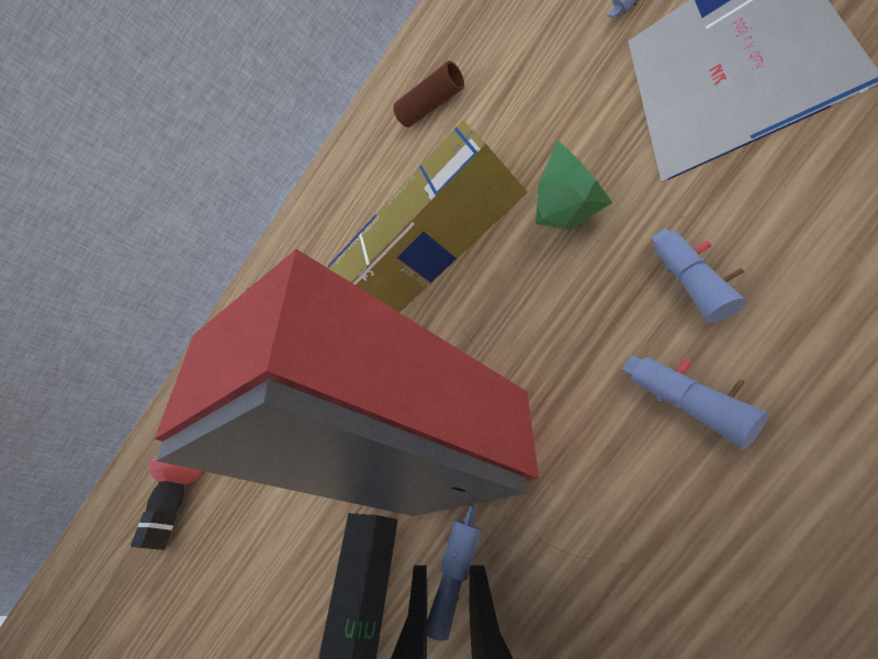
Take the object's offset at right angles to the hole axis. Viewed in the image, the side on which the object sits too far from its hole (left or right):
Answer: Right
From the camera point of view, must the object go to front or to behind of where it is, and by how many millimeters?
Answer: To front, 10.3 mm
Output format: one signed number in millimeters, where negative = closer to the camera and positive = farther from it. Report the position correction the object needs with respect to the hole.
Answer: -10.3
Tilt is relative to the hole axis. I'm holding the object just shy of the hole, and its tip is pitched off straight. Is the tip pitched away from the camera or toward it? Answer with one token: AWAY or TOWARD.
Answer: TOWARD
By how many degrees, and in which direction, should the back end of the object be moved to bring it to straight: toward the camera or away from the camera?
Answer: 17°, toward the camera
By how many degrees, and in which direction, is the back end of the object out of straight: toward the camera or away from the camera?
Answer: 17°, away from the camera
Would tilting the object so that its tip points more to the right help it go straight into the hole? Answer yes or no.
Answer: no
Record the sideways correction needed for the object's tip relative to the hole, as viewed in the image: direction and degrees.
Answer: Left, 20°
